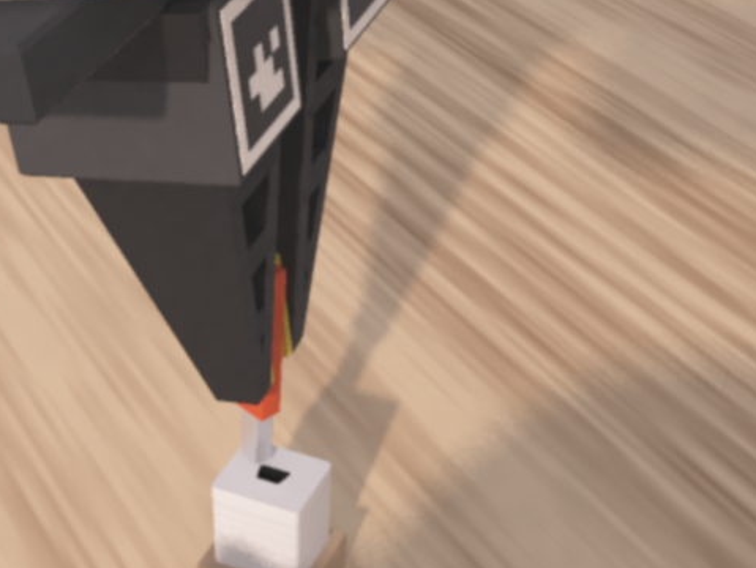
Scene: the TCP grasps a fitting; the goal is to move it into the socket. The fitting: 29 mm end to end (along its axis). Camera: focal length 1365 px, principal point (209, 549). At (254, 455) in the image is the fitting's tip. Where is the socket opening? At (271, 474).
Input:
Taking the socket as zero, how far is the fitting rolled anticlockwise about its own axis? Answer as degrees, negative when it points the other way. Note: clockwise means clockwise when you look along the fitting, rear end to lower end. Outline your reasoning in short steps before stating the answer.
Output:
Across its lower end, its midline runs from (247, 459) to (262, 451)
Matched to the socket, that would run from (250, 460) to (259, 449)
So it's rolled about 22° clockwise
=> -22
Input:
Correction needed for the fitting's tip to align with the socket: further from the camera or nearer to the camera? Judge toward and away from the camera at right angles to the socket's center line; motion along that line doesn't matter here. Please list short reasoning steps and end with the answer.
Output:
Lower end at (254, 455), socket at (271, 474)
Gap along the axis ≈ 0.2 mm
Pushed straight in, it lands at (255, 456)
Its miss has a component of 18.7 px further from the camera
Scale that way ≈ 4.94 px/mm
Offset = 18.7 / 4.94 = 3.8 mm
=> nearer
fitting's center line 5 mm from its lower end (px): (255, 425)
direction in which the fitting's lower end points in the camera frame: [0.00, 0.72, 0.69]
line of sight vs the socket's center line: 50 deg
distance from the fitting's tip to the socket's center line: 4.4 mm
